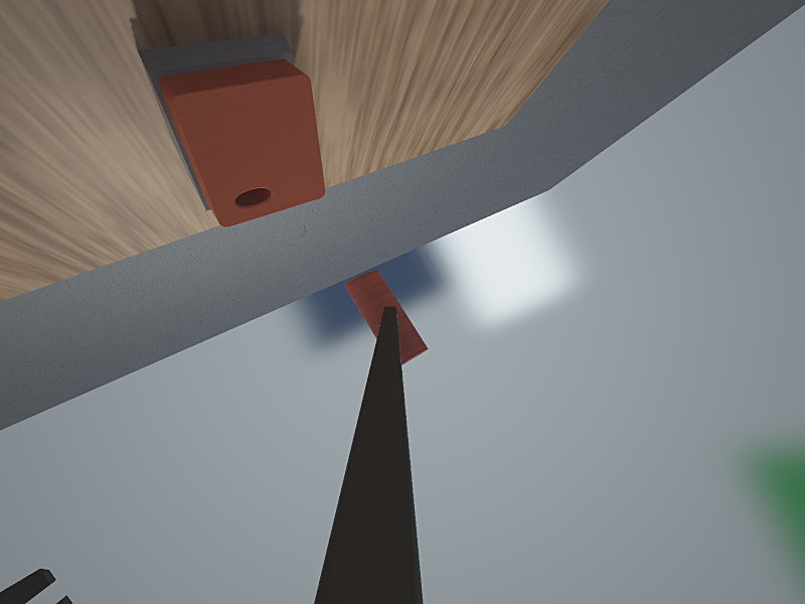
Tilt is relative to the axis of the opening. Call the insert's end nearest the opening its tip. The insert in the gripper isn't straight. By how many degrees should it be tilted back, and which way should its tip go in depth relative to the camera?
19°, tip away from the camera
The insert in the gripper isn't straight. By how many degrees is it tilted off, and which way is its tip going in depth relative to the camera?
19°, tip toward the camera
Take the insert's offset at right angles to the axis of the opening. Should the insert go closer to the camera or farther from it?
Closer
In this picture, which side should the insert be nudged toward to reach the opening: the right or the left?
It should be nudged toward the left.
